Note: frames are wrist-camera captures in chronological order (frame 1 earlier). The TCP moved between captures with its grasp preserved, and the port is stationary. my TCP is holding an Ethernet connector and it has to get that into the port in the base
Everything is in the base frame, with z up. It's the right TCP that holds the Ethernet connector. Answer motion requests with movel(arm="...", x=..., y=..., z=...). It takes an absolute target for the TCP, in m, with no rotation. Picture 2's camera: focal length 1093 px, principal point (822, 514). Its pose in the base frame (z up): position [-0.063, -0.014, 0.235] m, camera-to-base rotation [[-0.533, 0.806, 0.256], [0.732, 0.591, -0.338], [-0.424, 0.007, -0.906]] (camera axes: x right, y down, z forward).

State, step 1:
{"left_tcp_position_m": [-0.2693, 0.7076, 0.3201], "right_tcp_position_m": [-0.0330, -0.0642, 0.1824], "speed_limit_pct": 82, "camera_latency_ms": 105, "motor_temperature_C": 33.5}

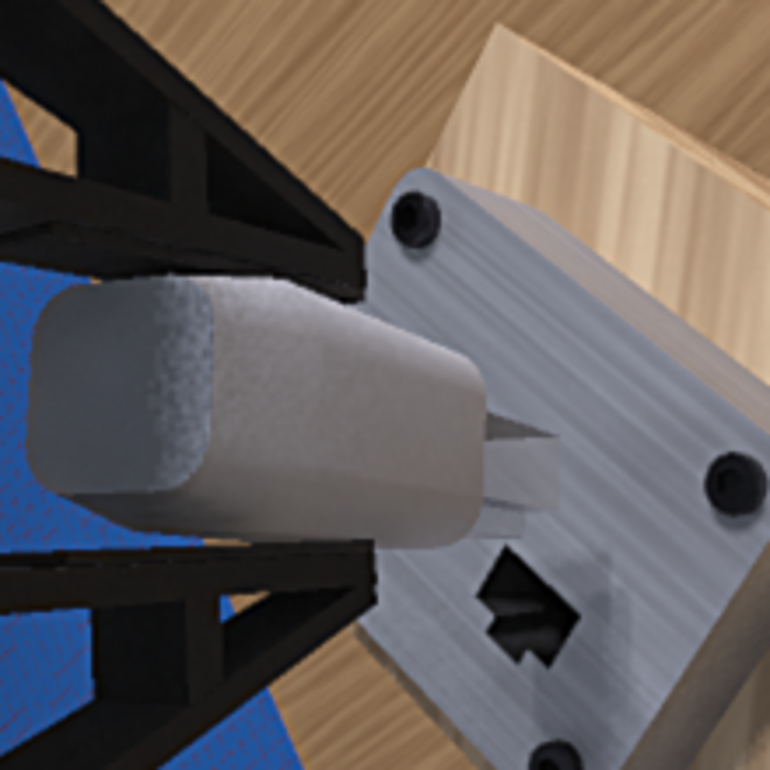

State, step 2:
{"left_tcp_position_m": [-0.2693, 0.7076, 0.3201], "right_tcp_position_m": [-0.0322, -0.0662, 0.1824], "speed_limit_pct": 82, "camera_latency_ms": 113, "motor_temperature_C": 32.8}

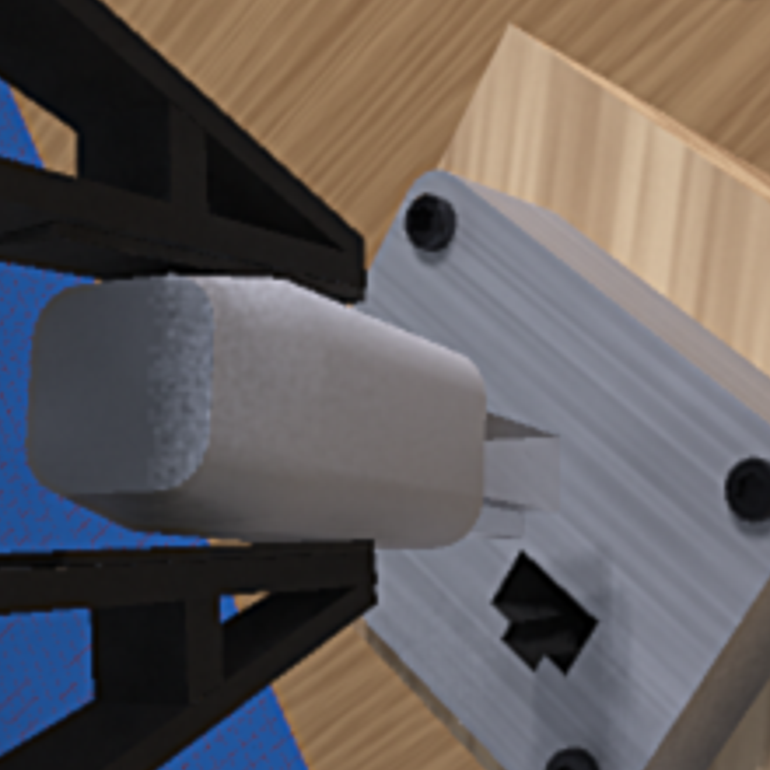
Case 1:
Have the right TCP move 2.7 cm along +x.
movel(arm="right", x=-0.0052, y=-0.0662, z=0.1824)

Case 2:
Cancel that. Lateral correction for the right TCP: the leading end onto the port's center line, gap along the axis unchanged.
movel(arm="right", x=-0.0180, y=-0.0630, z=0.1824)

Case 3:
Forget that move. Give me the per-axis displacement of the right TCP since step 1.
[0.0008, -0.0020, 0.0000]
